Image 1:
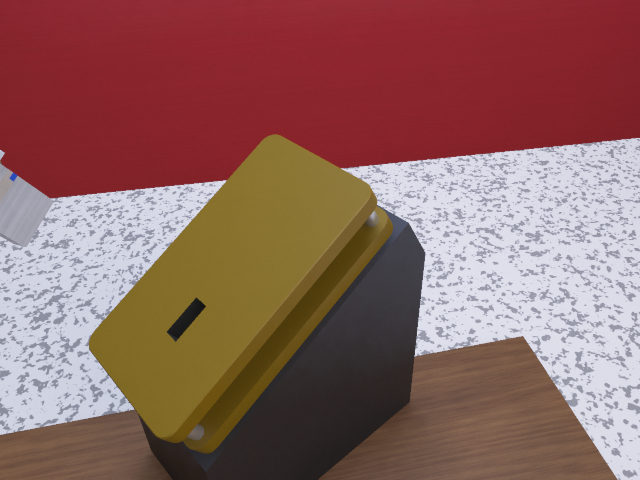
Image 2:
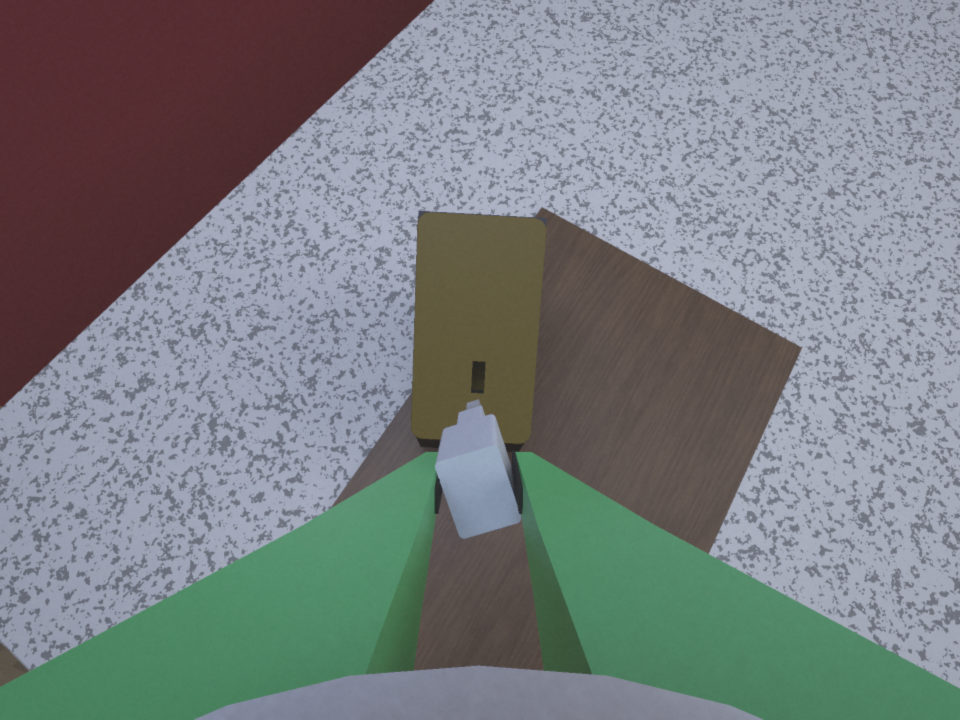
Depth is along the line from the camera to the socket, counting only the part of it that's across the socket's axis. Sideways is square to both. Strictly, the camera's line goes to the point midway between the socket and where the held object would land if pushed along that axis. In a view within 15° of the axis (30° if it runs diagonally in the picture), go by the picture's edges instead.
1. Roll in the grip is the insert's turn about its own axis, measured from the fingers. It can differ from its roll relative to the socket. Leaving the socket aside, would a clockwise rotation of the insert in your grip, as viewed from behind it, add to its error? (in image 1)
No
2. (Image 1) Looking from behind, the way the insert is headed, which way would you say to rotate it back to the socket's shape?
Clockwise.
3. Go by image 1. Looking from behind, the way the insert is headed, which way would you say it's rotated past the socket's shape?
Counterclockwise.
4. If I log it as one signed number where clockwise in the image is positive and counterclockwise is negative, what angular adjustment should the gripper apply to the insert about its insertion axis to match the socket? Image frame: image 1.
20.9°
